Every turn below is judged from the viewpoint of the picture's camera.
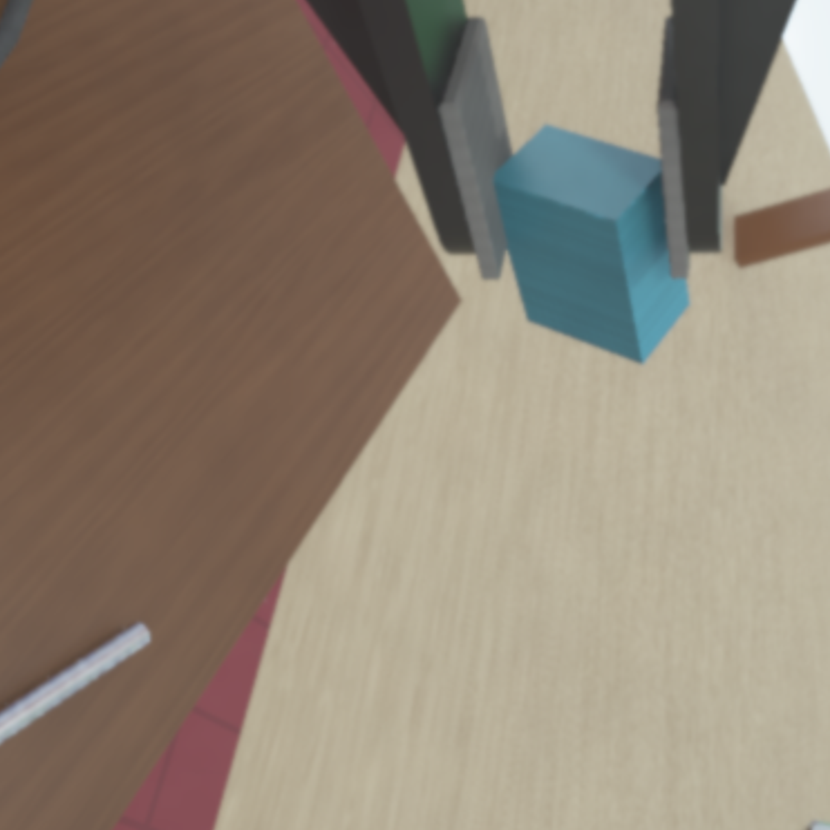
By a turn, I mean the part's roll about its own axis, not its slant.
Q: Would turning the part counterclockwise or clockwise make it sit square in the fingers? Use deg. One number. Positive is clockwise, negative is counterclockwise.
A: -28
